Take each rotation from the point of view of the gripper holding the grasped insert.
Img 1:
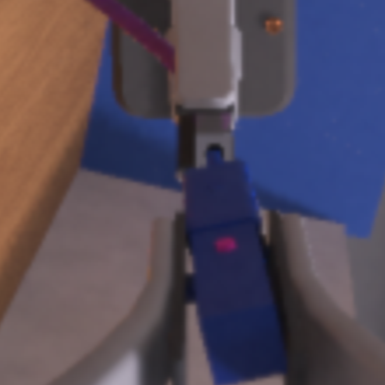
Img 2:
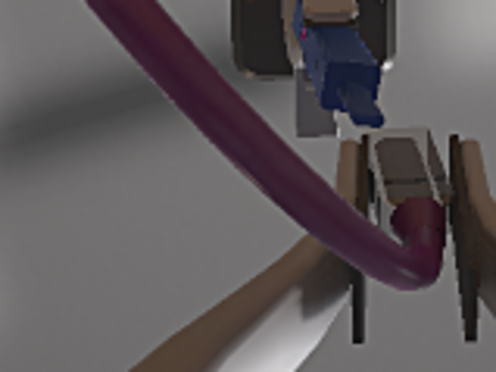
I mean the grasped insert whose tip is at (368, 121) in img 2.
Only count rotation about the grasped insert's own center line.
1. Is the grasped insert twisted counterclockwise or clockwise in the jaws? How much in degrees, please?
10.6 deg counterclockwise

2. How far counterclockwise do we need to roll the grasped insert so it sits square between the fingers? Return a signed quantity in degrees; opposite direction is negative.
-10.6
